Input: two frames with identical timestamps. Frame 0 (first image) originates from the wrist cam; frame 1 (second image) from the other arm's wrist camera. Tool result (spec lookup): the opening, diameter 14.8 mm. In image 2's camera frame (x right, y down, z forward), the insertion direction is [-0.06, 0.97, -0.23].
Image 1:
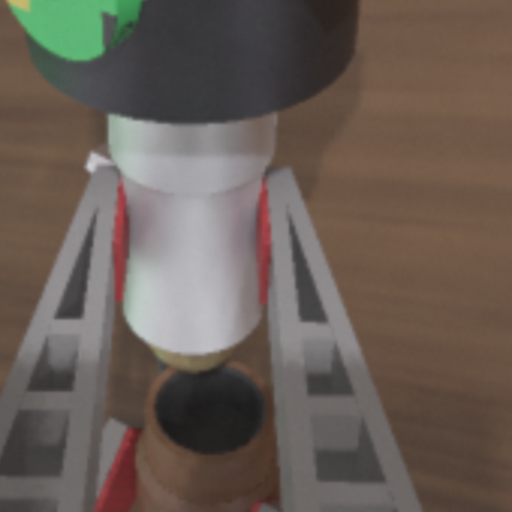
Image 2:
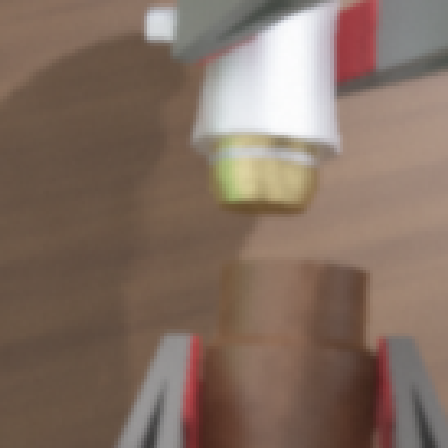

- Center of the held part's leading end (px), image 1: [193, 339]
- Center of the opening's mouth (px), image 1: [210, 406]
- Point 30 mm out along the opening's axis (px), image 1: [214, 247]
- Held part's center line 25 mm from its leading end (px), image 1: [192, 203]
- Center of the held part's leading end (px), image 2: [262, 208]
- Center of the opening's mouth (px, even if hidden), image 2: [295, 271]
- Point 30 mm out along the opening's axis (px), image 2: [307, 44]
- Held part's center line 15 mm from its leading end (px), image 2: [268, 96]
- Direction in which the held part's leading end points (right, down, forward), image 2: [-0.05, 0.97, -0.22]
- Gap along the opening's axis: 8.3 mm
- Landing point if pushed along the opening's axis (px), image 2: [258, 271]
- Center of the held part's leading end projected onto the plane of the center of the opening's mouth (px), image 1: [192, 380]
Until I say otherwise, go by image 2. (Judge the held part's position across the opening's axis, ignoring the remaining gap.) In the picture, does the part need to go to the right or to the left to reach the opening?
It needs to go to the right.
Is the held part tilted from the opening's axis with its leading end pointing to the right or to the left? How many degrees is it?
0°
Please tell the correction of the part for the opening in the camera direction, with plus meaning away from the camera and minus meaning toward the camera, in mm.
-2.6 mm
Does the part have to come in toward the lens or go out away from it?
in
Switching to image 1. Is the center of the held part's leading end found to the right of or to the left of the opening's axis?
Left
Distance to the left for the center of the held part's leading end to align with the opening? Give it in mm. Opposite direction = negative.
-2.6
